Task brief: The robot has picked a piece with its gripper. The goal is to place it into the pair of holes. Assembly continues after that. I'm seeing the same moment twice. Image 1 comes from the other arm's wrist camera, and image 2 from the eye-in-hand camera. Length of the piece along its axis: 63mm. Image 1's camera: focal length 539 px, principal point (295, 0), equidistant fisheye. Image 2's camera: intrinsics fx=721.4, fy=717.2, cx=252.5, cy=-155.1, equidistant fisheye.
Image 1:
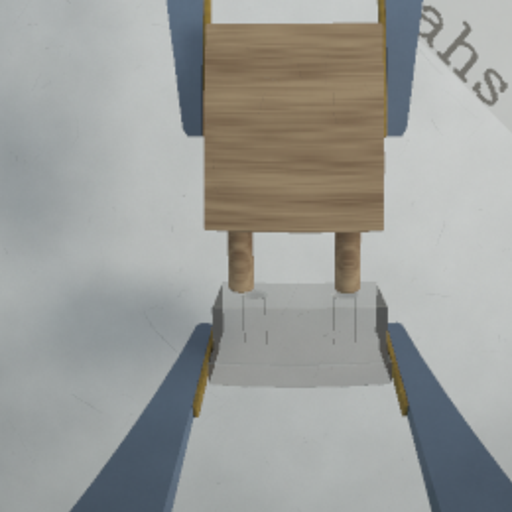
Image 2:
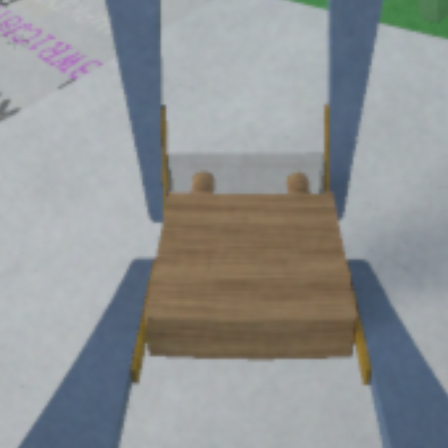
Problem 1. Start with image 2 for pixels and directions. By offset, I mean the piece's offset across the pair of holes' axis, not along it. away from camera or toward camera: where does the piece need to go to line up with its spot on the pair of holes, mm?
away from camera, 20.5 mm

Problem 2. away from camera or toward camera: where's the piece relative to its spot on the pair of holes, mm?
toward camera, 20.5 mm

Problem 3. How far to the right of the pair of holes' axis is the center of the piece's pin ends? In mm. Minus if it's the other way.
1.3

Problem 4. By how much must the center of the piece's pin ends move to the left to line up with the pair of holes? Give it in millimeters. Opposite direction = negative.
1.3

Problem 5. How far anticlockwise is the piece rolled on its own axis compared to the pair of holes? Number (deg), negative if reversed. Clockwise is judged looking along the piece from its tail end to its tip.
-1.0

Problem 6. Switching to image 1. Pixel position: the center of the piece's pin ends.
(294, 291)

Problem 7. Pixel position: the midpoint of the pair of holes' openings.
(299, 294)

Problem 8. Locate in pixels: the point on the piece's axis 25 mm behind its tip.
(294, 189)

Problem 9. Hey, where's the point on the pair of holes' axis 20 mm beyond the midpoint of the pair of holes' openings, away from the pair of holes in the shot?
(300, 227)

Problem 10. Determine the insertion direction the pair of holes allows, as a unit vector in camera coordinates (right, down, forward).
[0.00, 0.98, -0.18]

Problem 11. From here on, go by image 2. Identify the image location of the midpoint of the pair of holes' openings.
(245, 224)

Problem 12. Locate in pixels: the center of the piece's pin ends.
(250, 180)

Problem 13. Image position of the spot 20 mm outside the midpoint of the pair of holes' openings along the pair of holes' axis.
(245, 263)

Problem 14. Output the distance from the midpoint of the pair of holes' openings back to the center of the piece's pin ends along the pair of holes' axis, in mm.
8.9

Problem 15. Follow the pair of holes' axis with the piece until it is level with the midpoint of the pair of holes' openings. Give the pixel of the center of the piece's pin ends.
(250, 165)

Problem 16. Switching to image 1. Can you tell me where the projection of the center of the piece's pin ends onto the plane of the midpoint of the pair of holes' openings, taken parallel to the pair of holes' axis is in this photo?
(294, 324)

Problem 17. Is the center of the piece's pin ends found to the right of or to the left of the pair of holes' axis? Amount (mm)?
1.5 mm left
